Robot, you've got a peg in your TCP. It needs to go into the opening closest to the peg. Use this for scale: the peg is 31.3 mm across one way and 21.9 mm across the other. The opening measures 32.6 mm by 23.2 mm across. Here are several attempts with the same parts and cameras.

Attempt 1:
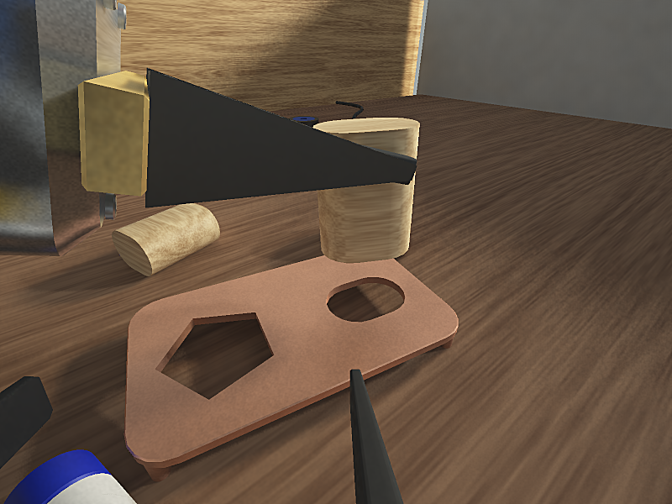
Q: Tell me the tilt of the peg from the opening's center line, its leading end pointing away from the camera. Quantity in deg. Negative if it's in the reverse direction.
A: -1.5
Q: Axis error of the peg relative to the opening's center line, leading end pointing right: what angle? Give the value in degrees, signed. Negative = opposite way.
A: 2.7
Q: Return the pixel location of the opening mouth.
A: [365, 297]
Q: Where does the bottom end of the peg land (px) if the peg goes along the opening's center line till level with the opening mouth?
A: [361, 298]

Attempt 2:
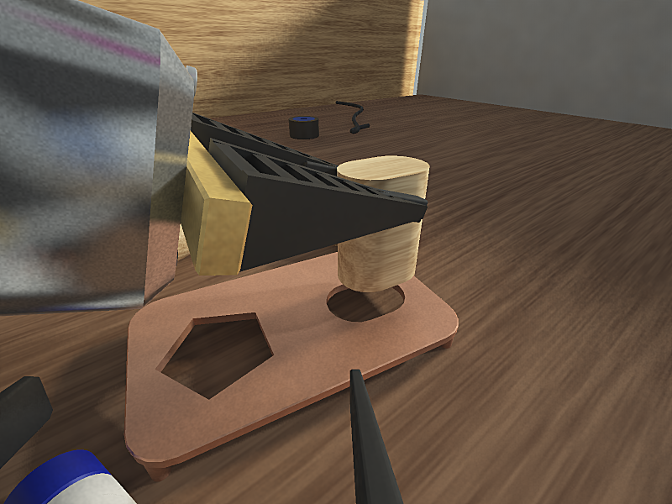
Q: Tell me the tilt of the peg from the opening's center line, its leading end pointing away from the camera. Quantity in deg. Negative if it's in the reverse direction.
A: -1.5
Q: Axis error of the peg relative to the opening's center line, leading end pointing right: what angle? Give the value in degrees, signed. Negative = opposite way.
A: 1.1
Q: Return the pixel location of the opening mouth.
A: [365, 297]
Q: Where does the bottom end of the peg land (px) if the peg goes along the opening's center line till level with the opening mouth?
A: [374, 294]

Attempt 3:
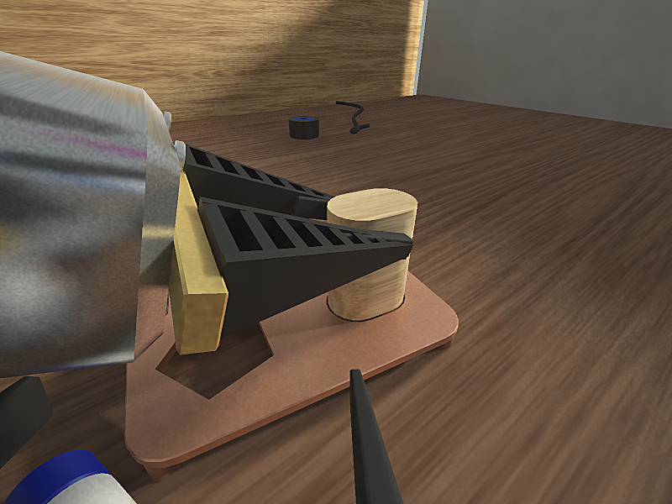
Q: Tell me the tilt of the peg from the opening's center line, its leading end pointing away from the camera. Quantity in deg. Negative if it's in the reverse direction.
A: 0.0
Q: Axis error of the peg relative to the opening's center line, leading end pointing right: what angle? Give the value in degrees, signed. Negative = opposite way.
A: 0.0
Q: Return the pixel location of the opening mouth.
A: [365, 297]
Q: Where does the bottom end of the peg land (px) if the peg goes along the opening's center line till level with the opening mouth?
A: [365, 297]

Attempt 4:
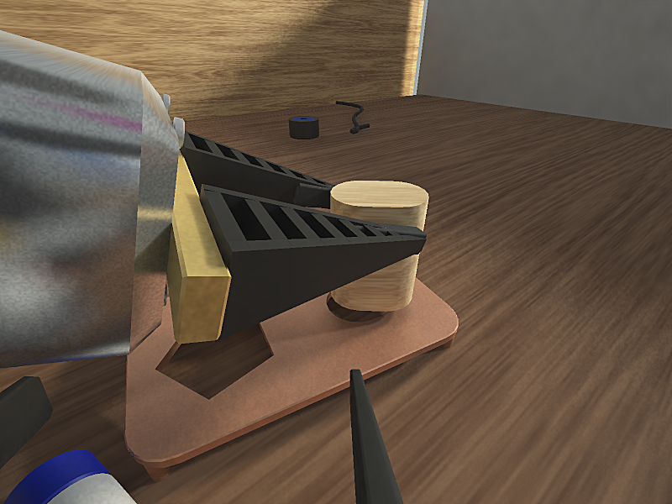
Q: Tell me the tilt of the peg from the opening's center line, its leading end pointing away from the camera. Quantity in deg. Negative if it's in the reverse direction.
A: 0.0
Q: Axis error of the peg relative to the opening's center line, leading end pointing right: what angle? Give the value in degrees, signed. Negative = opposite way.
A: 0.0
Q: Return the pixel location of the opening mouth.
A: [365, 297]
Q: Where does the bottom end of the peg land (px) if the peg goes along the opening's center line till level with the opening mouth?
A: [370, 300]

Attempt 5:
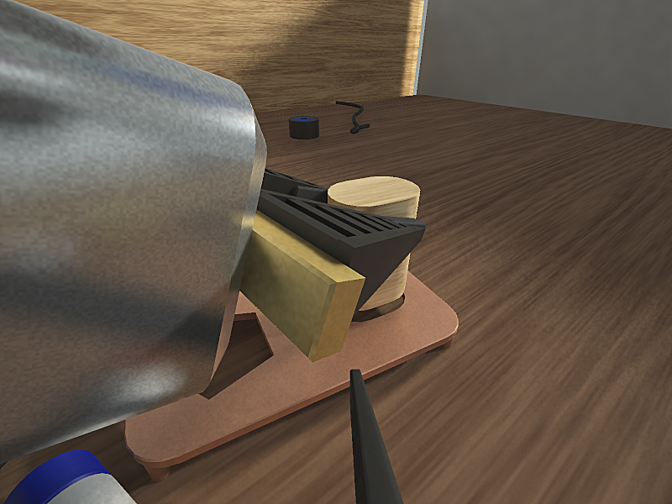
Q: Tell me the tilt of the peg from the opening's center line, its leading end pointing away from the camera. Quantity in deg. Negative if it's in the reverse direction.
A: 0.0
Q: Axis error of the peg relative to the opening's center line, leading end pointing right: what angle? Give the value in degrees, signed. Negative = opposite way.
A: -0.3
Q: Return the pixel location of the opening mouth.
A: [365, 297]
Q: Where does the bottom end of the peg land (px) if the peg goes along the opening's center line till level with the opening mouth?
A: [365, 297]

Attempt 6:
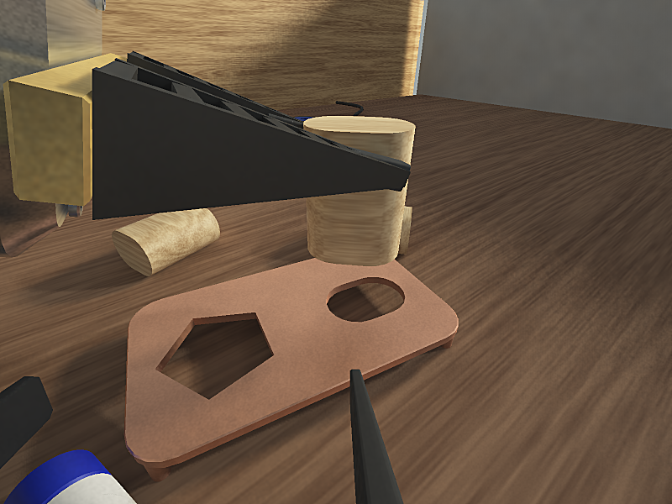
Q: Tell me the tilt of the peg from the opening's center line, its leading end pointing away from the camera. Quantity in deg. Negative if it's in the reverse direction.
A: -0.1
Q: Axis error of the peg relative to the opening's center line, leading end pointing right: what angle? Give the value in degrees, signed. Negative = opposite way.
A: -0.5
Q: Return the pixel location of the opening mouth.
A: [365, 297]
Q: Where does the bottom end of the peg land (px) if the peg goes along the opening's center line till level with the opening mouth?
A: [350, 304]
